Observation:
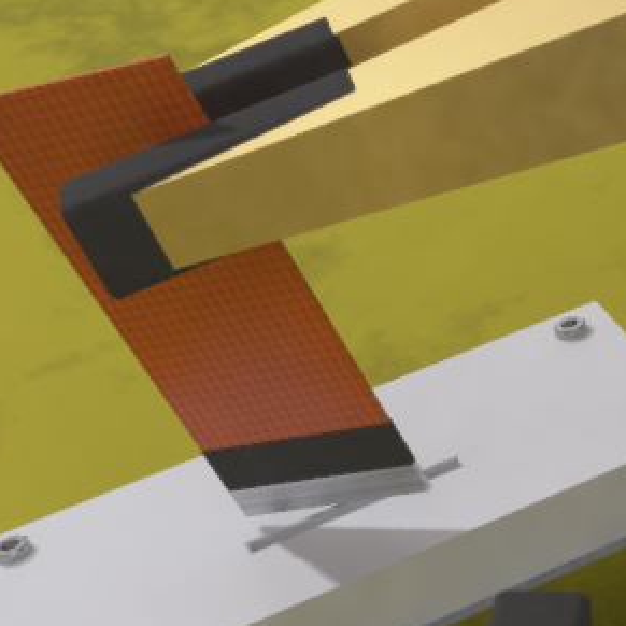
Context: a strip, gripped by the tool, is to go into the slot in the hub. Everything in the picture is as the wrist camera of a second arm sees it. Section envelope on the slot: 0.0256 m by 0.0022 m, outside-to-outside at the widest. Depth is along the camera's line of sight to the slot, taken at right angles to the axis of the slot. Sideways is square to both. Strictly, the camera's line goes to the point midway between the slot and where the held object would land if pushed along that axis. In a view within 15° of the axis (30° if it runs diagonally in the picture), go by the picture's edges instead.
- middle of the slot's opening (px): (356, 503)
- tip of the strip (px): (337, 501)
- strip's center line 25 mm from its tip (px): (224, 329)
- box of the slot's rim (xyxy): [247, 456, 462, 552]
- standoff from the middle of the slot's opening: 3 mm
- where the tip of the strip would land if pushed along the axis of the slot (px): (346, 523)
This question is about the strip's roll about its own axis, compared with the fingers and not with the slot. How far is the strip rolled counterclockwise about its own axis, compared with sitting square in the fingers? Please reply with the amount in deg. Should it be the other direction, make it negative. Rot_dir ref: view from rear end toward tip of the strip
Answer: -31.6
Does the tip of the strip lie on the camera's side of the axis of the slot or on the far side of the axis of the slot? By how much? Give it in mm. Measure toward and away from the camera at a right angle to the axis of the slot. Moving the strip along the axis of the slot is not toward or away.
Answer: 3 mm to the camera's side
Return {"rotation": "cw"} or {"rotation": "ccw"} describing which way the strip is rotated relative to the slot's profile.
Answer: {"rotation": "cw"}
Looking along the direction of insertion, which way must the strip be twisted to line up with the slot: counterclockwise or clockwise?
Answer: counterclockwise
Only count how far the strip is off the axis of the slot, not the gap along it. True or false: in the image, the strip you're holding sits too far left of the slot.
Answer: True
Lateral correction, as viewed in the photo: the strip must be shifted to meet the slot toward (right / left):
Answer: Right
